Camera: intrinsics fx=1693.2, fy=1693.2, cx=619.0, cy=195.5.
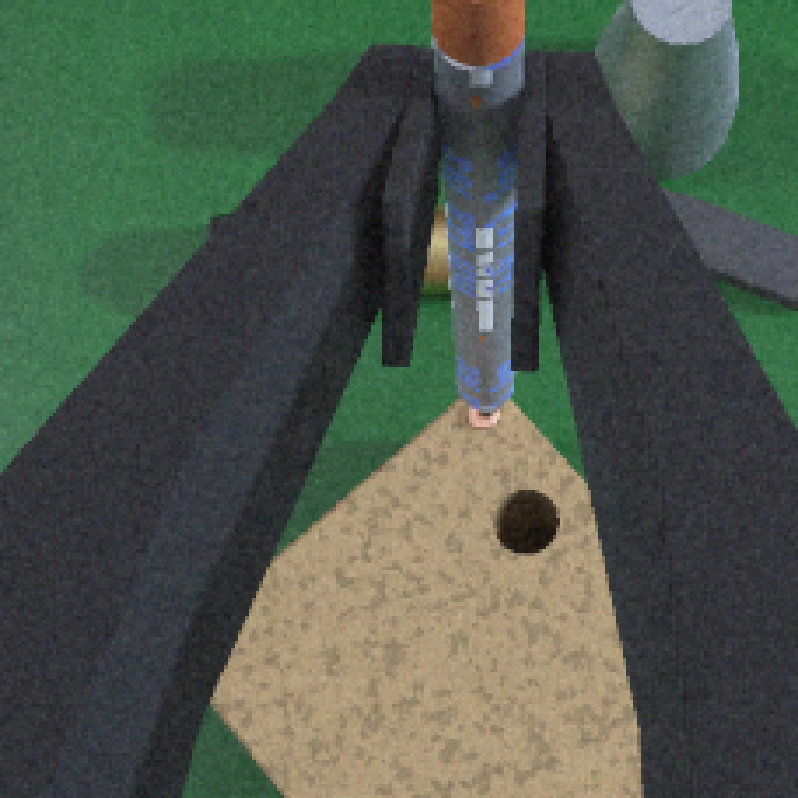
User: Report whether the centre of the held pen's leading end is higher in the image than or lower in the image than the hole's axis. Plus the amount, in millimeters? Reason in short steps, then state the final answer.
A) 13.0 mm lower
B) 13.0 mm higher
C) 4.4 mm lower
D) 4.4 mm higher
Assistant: Leading end at [487, 417], hole at [526, 522]
Gap along the axis ≈ 24.0 mm
Pushed straight in, it lands at [497, 447]
Its miss has a component of 74.7 px toward the top of the picture
Scale that way ≈ 5.76 px/mm
Offset = 74.7 / 5.76 = 13.0 mm
Answer: B
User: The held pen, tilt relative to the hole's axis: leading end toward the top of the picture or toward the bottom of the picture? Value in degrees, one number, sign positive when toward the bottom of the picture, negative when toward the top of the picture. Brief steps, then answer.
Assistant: Leading end at [487, 417]
50 mm back along its center line: [484, 307]
If it were straight, that would be at [459, 334]
The difference has a component of 27.2 px toward the top of the picture
At about 7.21 px/mm, that's 27.2 / 7.21 = 3.8 mm
Its back end leans asin(3.8 / 50) = 4° that way, so its leading end points toward the bottom of the picture
Answer: 4
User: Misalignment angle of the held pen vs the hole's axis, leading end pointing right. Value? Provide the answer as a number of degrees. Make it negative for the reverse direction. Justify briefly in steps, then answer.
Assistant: Leading end at [487, 417]
50 mm back along its center line: [484, 307]
If it were straight, that would be at [459, 334]
The difference has a component of 24.1 px right
At about 7.47 px/mm, that's 24.1 / 7.47 = 3.2 mm
Its back end leans asin(3.2 / 50) = 4° that way, so its leading end points left
Answer: -4
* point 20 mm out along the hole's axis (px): [520, 501]
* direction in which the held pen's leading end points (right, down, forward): [-0.06, 0.41, 0.91]
